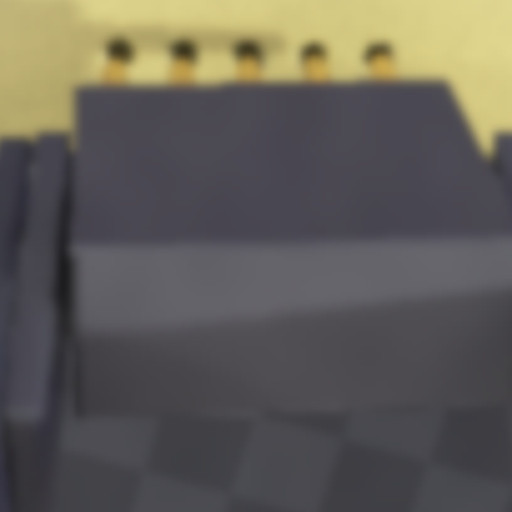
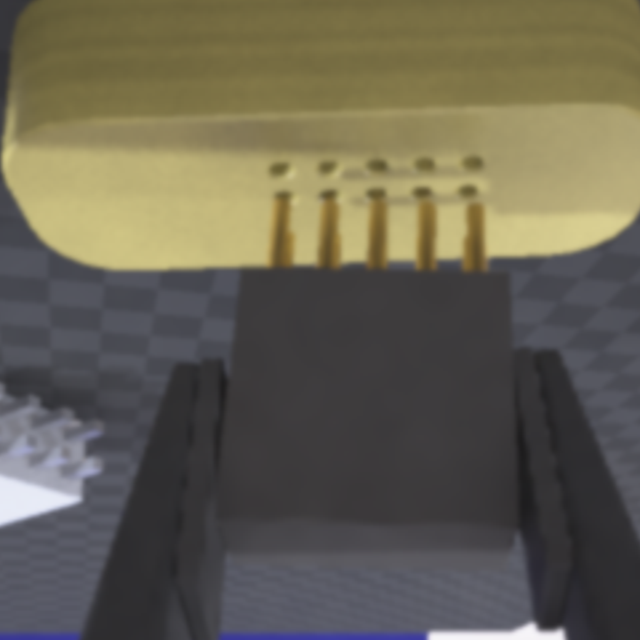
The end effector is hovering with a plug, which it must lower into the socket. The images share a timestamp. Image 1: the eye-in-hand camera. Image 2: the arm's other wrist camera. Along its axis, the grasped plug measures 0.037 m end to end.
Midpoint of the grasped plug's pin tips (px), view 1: (248, 102)
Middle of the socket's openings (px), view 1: (248, 87)
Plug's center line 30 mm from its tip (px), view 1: (287, 274)
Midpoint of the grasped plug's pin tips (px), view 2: (378, 222)
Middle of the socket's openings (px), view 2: (376, 182)
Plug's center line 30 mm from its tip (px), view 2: (369, 473)
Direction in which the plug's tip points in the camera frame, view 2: [0.02, -0.89, 0.45]
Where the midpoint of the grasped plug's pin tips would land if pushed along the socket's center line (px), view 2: (376, 182)
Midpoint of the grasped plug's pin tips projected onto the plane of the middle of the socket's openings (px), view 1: (247, 86)

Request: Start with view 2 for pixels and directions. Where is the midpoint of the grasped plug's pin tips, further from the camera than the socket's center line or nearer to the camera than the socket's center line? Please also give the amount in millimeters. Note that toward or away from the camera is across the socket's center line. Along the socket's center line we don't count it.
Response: 0.0 mm

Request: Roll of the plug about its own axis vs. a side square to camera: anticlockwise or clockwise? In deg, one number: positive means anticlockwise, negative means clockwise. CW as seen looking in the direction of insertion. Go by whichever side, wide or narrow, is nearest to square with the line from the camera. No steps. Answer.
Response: +2

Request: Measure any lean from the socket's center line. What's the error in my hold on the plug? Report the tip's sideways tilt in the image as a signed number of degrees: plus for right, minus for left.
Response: 4°

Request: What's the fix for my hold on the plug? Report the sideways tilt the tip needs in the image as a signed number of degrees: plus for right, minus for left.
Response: -4°

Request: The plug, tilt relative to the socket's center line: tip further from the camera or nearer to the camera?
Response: Further

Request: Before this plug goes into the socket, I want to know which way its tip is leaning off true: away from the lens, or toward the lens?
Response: Away from the lens
